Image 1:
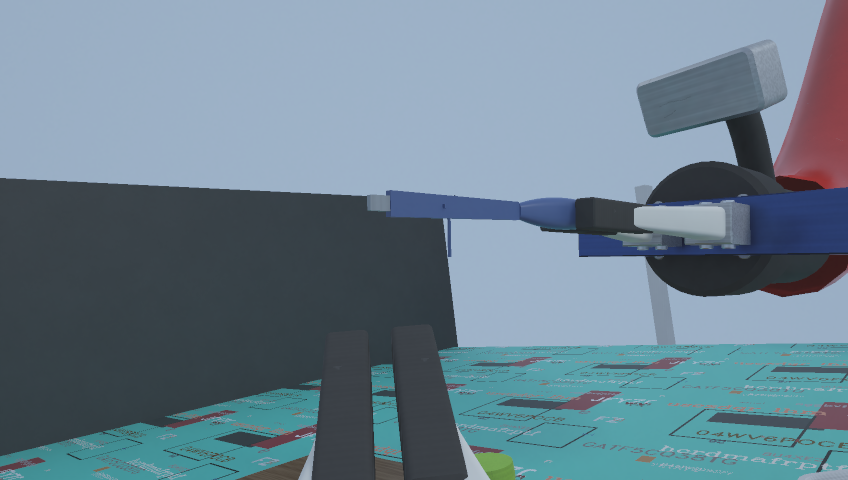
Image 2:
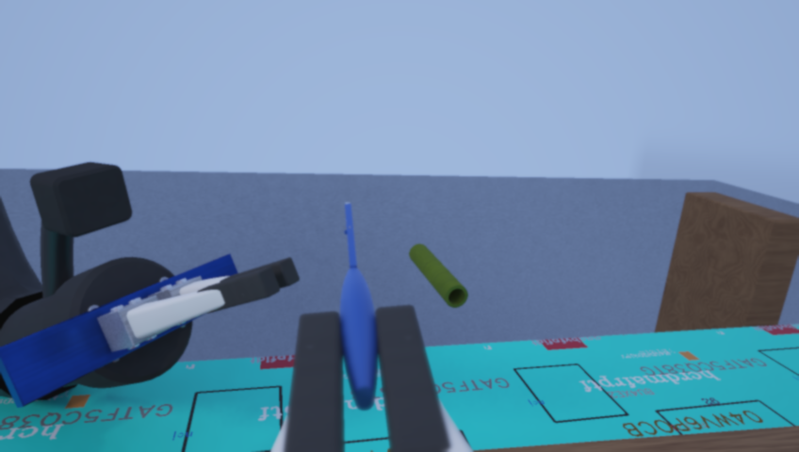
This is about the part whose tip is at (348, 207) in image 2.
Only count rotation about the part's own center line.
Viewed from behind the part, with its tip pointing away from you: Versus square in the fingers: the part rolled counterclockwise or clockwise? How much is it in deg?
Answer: 0°
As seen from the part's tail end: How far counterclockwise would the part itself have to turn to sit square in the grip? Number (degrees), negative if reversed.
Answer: 0
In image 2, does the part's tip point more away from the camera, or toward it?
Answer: Away
